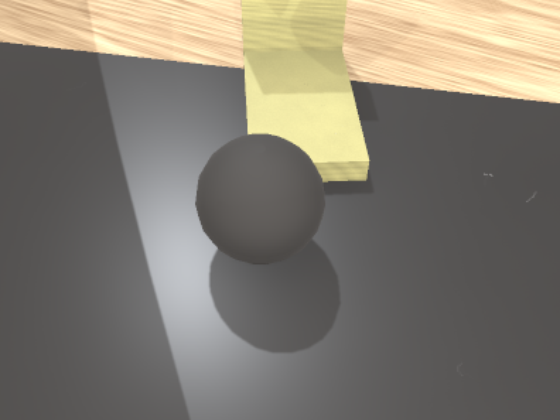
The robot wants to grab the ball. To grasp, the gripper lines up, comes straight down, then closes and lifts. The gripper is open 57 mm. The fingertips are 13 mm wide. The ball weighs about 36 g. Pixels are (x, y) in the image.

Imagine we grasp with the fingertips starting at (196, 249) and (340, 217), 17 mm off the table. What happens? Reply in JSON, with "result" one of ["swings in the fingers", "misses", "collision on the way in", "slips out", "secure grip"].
{"result": "secure grip"}
